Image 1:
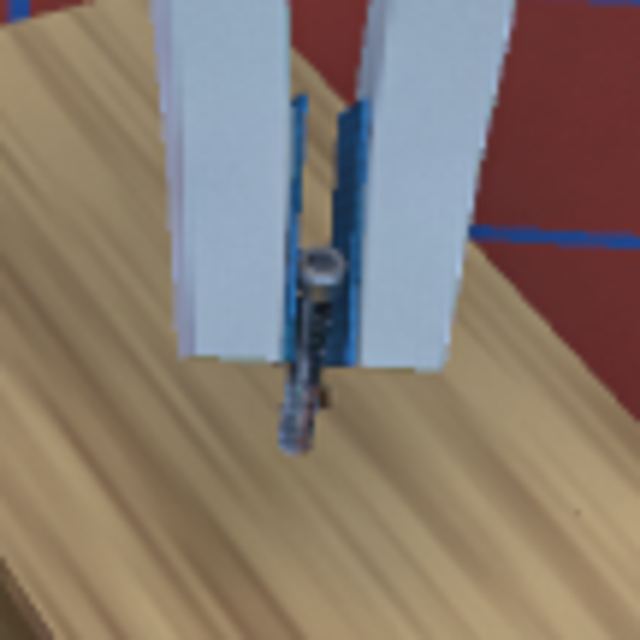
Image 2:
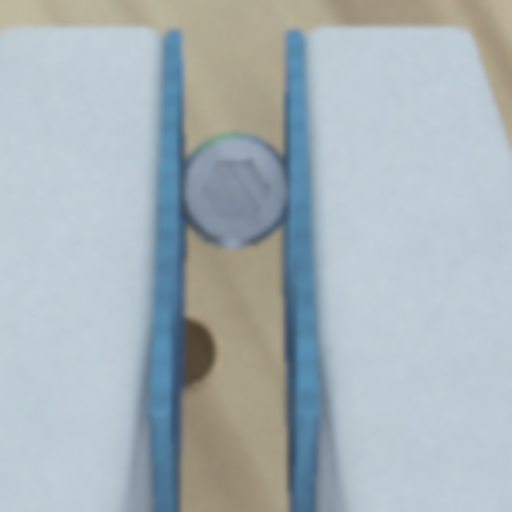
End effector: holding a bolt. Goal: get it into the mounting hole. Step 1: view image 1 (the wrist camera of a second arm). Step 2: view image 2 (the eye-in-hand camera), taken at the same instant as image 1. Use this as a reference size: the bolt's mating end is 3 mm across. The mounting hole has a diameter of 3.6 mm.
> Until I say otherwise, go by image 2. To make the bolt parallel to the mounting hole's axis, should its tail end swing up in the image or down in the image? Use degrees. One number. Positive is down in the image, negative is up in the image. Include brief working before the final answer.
Tip at (217, 217)
20 mm back along its center line: (234, 191)
If it were straight, that would be at (209, 190)
The difference has a component of 0.6 px down in the image
At about 24.59 px/mm, that's 0.6 / 24.59 = 0.0 mm
Its tail end leans asin(0.0 / 20) = 0° that way
Final answer: 0

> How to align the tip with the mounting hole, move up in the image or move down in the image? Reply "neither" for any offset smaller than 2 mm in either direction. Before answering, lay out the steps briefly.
Tip at (217, 217), mounting hole at (181, 352)
Gap along the axis ≈ 0.6 mm
Pushed straight in, it lands at (217, 218)
Its miss has a component of 134.2 px up in the image
Scale that way ≈ 19.48 px/mm
Offset = 134.2 / 19.48 = 6.9 mm
Final answer: down

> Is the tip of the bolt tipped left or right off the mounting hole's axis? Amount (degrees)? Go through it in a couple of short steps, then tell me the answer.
Tip at (217, 217)
20 mm back along its center line: (234, 191)
If it were straight, that would be at (209, 190)
The difference has a component of 25.0 px right
At about 24.64 px/mm, that's 25.0 / 24.64 = 1.0 mm
Its tail end leans asin(1.0 / 20) = 3° that way, so its tip points left
Final answer: 3° left

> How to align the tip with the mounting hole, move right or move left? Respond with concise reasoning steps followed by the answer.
Tip at (217, 217), mounting hole at (181, 352)
Gap along the axis ≈ 0.6 mm
Pushed straight in, it lands at (217, 218)
Its miss has a component of 35.9 px right
Scale that way ≈ 19.47 px/mm
Offset = 35.9 / 19.47 = 1.8 mm
Final answer: left
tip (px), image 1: (294, 443)
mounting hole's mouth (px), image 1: (309, 393)
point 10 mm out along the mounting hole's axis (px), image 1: (327, 312)
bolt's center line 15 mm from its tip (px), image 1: (312, 318)
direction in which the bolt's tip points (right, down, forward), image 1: [-0.01, 0.70, 0.71]
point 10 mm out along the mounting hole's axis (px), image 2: (173, 356)
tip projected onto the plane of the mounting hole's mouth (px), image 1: (293, 448)

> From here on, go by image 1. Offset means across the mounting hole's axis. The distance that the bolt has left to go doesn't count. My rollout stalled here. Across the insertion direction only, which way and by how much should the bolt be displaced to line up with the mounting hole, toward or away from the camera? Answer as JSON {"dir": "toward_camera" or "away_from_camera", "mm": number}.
{"dir": "away_from_camera", "mm": 7.1}

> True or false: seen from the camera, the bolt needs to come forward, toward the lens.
False

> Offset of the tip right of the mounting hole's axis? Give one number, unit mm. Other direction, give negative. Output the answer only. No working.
-0.3
